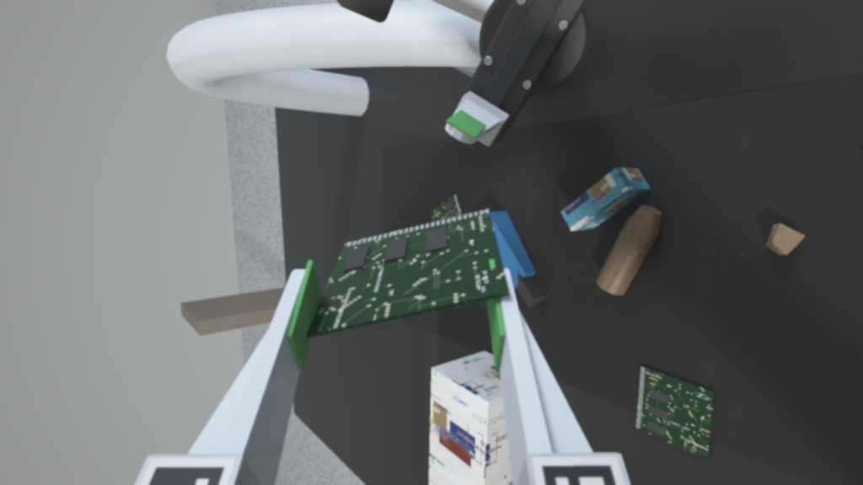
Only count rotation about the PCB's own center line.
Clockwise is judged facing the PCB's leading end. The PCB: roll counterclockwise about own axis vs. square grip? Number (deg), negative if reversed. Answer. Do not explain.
-14.9
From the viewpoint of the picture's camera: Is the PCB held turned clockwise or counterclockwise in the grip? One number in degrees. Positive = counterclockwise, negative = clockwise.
14.9
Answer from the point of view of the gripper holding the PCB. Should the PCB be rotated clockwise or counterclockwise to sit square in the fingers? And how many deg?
clockwise, 14.9 deg
